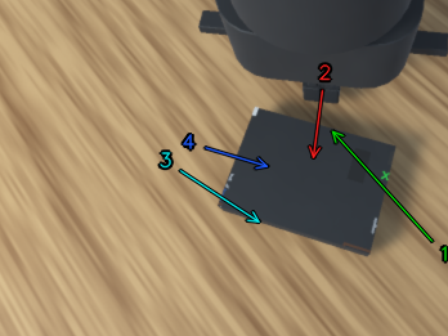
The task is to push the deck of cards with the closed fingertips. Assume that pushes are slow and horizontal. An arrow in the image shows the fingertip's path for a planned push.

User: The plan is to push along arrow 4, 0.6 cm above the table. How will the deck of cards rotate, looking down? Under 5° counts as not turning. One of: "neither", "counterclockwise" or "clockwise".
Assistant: neither
